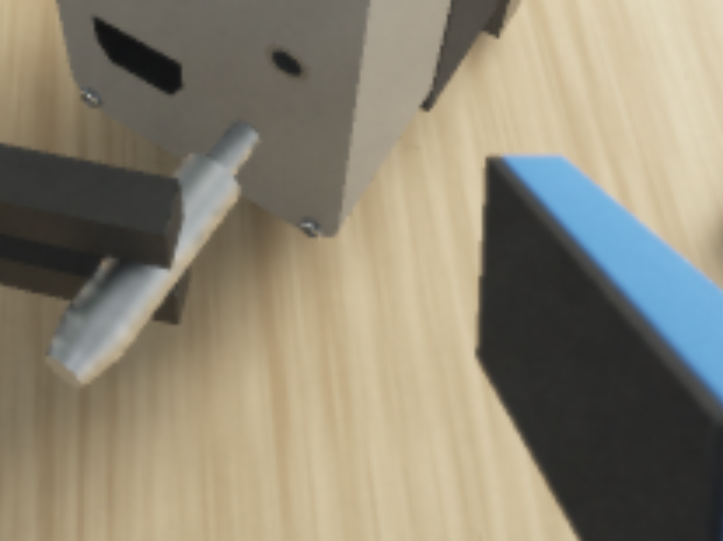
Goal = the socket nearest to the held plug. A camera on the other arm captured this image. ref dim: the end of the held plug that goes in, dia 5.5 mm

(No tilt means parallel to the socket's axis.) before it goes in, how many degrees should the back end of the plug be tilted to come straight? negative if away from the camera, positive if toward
-3°

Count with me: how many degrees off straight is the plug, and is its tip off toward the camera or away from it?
3 degrees, away from the camera.

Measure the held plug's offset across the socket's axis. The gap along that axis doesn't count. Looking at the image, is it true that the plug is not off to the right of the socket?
No

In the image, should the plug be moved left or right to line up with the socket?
Left
